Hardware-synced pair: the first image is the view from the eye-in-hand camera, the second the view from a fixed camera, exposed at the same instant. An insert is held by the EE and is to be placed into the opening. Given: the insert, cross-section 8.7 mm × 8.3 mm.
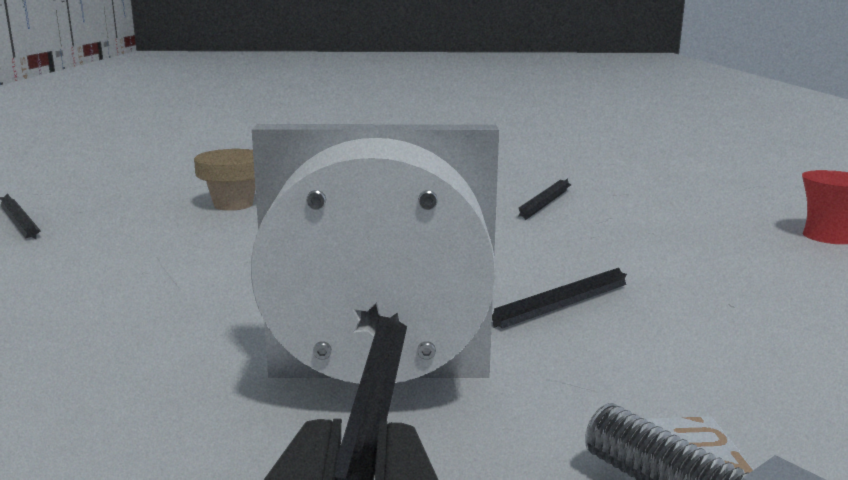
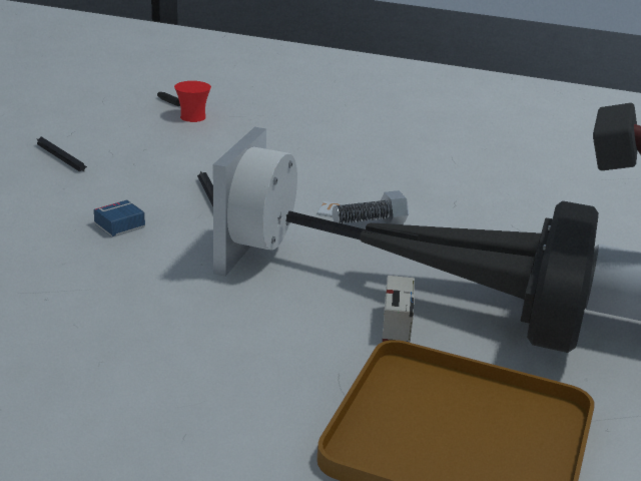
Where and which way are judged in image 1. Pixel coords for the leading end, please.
(392, 325)
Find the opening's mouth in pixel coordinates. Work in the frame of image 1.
(370, 320)
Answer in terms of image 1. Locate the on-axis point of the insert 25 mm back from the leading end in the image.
(381, 365)
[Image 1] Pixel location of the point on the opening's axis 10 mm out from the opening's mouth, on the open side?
(368, 335)
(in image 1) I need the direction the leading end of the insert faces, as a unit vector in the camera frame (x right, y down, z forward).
[0.08, -0.32, 0.94]
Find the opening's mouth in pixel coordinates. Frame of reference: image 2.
(279, 219)
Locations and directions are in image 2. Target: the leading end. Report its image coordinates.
(287, 216)
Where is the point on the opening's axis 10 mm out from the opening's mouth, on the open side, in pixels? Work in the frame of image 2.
(292, 222)
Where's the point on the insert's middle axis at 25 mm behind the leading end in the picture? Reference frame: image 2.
(318, 224)
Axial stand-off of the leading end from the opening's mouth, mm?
4 mm
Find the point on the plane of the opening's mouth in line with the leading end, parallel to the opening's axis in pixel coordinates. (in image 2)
(283, 215)
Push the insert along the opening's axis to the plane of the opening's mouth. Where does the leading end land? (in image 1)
(392, 319)
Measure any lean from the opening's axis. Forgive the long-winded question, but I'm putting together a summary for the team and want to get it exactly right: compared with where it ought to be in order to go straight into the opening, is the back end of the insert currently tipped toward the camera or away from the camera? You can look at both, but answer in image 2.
Toward
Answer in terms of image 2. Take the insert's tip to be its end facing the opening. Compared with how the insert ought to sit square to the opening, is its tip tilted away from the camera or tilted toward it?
Away from the camera
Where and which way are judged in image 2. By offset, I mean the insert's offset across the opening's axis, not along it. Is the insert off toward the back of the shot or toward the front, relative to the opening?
Toward the back
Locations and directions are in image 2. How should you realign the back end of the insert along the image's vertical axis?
Tilt it up
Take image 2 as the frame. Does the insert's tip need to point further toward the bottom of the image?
Yes
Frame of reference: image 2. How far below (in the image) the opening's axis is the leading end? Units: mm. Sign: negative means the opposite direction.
-4
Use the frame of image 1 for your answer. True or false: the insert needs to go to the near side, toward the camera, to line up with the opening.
False
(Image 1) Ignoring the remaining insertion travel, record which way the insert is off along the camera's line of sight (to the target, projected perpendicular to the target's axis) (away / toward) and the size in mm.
Toward, 1 mm
